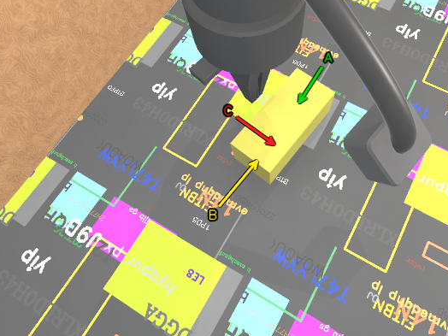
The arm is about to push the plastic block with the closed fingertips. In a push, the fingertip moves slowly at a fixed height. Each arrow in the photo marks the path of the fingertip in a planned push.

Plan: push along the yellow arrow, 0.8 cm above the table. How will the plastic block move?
It slides along with almost no turn.
